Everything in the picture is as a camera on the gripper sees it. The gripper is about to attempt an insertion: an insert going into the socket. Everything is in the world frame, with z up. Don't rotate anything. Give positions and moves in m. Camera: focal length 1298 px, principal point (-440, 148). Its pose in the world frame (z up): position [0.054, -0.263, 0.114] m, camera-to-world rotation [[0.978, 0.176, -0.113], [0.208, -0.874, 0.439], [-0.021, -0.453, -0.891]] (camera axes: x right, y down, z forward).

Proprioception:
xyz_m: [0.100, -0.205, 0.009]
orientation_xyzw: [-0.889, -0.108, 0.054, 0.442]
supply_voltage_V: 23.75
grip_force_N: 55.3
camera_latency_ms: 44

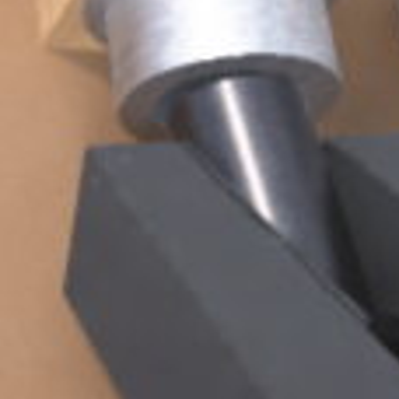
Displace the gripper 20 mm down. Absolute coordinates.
[0.100, -0.205, -0.011]

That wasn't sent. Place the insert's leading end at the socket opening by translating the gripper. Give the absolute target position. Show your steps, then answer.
Now at [0.100, -0.205, 0.009]
Move by [0.000, 0.001, -0.001]
x: 0.100 + 0.000 = 0.100
y: -0.205 + 0.001 = -0.204
z: 0.009 - 0.001 = 0.008
Final answer: [0.100, -0.204, 0.008]
